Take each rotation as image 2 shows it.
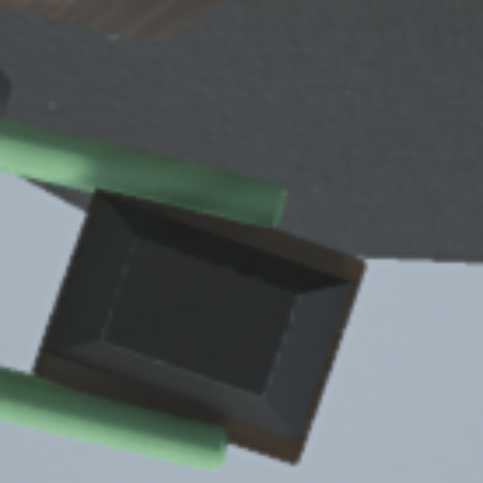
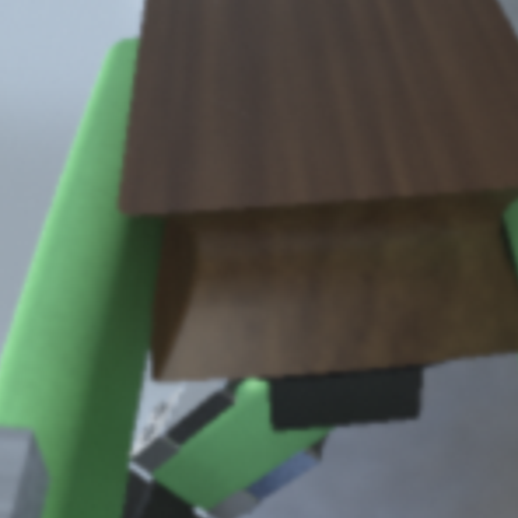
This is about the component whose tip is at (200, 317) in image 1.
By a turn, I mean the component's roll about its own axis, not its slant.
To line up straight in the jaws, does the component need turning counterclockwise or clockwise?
Clockwise
